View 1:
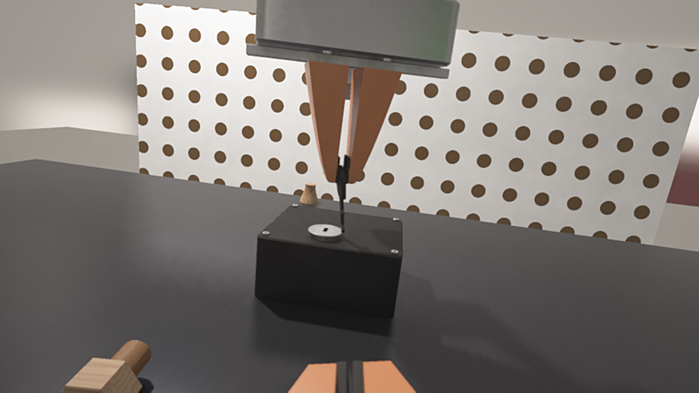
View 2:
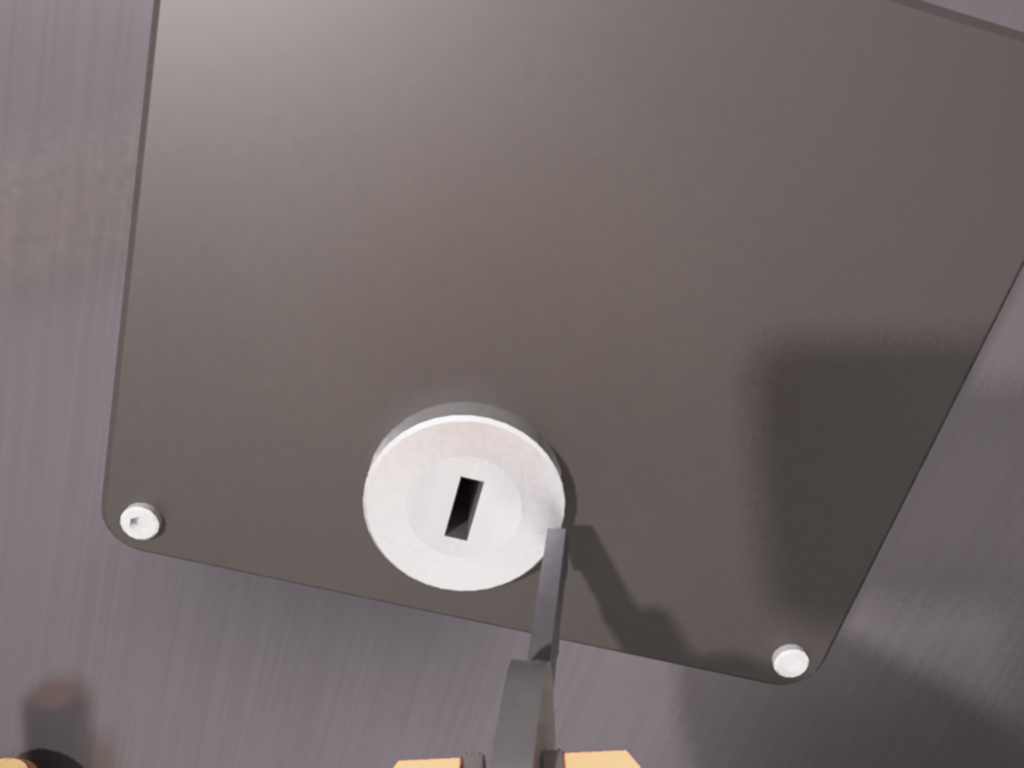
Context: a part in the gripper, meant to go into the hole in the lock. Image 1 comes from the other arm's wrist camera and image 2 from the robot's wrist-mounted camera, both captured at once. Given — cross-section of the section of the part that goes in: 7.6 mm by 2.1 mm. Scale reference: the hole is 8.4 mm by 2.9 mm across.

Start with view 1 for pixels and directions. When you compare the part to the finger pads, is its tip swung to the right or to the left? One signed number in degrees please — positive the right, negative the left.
8
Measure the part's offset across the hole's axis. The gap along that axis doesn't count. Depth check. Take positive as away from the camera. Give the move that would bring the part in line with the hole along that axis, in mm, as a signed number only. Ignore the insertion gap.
+2
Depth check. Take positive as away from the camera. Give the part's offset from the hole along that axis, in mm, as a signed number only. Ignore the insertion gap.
-2
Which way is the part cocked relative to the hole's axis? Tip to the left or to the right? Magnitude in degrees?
Right, 7 deg
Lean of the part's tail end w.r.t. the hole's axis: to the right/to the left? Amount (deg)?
Left, 7 deg
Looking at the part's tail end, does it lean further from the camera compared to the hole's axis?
No
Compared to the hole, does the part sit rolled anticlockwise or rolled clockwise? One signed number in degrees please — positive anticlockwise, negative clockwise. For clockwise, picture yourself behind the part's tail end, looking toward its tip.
18
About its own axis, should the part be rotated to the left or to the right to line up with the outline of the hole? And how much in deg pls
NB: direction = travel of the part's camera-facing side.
Left, 18 deg
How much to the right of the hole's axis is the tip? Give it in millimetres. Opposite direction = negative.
12
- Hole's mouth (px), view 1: (325, 229)
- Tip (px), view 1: (342, 232)
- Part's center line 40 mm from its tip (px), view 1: (340, 176)
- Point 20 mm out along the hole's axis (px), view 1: (328, 201)
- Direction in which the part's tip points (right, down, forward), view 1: [0.02, 0.93, 0.36]
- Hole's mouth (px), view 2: (464, 508)
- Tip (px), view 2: (559, 538)
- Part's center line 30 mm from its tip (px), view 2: (532, 749)
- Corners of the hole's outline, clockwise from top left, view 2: (460, 475), (484, 481), (467, 541), (443, 535)
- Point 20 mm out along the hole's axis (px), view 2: (456, 615)
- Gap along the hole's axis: 0 mm
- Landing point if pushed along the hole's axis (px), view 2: (559, 536)
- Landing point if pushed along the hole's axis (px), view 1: (342, 232)
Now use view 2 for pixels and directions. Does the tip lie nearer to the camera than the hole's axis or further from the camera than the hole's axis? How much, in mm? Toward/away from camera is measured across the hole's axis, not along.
Further, 4 mm
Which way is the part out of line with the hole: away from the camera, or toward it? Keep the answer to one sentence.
It is out of line away from the camera.
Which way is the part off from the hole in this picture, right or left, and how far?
Right, 11 mm
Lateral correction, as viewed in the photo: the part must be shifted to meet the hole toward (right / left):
Left
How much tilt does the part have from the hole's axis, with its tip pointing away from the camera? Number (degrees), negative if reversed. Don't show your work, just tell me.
-6
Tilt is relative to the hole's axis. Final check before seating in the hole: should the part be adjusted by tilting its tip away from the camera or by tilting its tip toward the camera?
It should be adjusted by tilting its tip 6° away from the camera.
